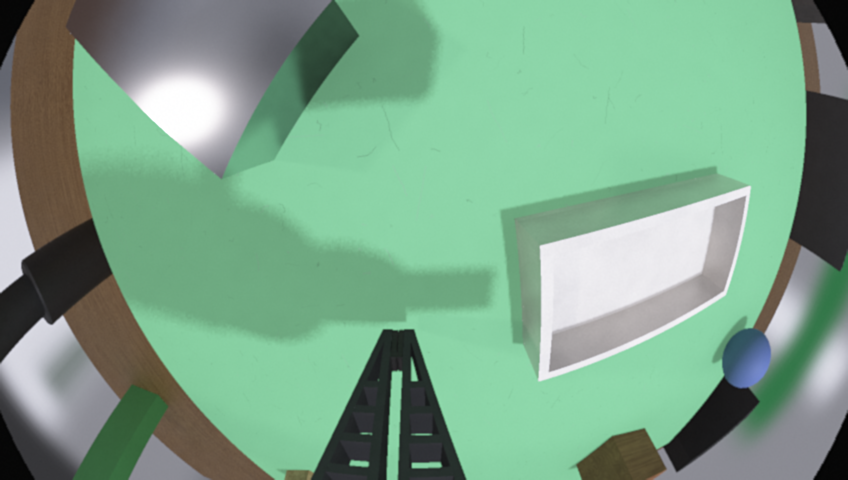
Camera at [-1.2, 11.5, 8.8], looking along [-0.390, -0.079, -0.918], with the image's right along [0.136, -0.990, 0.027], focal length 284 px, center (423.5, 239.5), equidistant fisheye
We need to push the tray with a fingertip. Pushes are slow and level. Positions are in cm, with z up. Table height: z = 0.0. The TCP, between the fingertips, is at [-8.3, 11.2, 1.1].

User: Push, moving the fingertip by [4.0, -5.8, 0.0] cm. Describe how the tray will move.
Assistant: It slides, and turns clockwise by about 10° (seen from above).

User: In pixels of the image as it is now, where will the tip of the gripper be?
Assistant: [582, 253]

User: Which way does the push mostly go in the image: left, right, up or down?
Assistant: right

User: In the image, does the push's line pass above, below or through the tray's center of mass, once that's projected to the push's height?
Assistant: Above it
